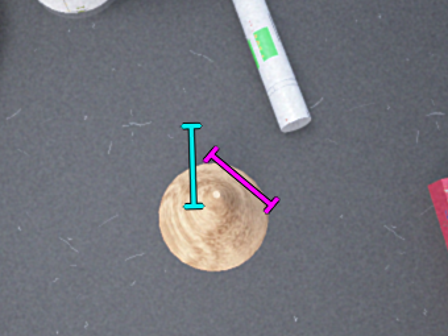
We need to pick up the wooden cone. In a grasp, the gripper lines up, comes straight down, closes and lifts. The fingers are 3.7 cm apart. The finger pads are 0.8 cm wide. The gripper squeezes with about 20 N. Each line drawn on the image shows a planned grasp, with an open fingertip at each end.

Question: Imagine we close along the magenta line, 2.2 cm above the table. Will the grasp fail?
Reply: Yes
